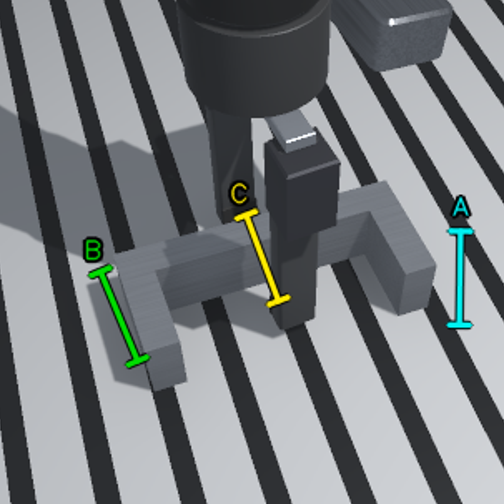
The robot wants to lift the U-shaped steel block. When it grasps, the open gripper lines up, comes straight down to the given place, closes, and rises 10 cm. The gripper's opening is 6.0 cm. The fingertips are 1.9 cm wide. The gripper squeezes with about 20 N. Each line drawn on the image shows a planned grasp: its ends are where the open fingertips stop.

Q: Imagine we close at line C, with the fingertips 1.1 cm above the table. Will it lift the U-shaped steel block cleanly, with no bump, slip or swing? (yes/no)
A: yes
